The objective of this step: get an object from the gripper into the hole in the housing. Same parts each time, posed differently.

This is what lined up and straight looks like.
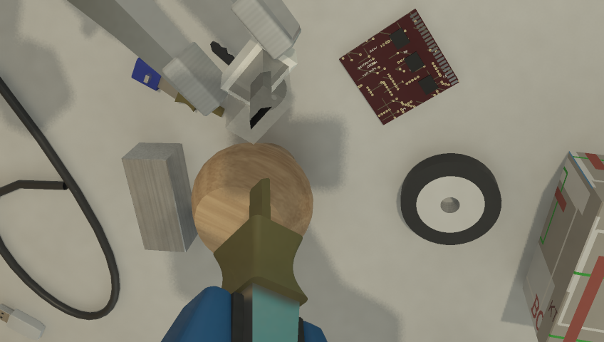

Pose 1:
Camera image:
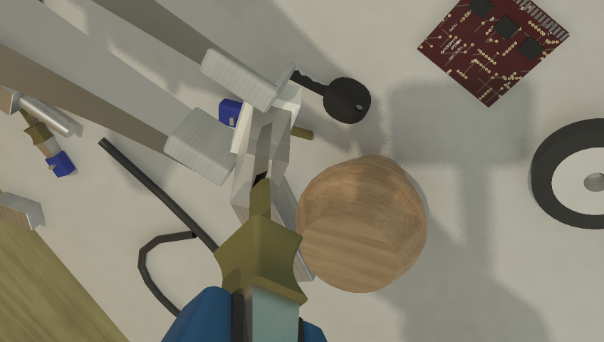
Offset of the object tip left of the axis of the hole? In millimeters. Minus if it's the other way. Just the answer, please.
0.0

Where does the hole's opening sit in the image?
(257, 183)

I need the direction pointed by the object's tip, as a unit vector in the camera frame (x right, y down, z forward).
[-0.06, -0.67, 0.74]

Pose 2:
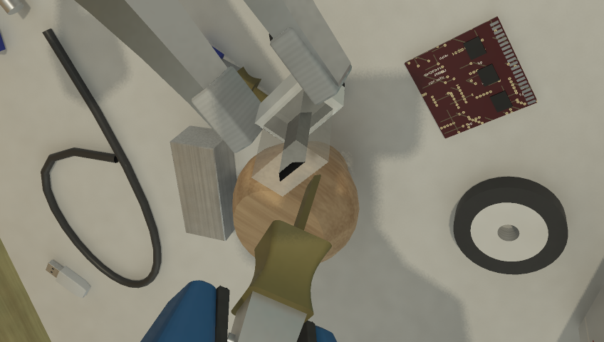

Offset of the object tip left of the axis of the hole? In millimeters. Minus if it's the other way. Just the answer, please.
-4.8

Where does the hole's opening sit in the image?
(288, 169)

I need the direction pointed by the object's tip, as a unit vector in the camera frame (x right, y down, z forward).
[0.26, -0.74, 0.62]

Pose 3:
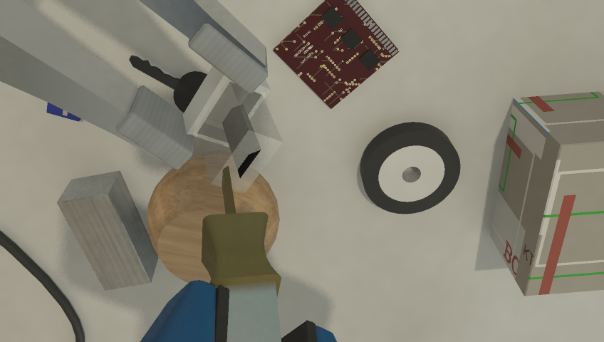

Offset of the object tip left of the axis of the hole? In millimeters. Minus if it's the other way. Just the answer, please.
4.6

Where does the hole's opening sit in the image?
(246, 163)

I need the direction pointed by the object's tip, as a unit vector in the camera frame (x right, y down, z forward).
[-0.21, -0.69, 0.69]

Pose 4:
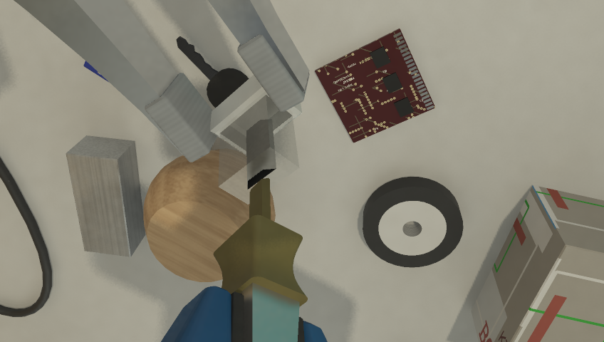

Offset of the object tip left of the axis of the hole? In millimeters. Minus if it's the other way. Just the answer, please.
0.2

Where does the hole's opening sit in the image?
(258, 177)

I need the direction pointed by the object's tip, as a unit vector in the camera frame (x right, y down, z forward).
[-0.06, -0.67, 0.74]
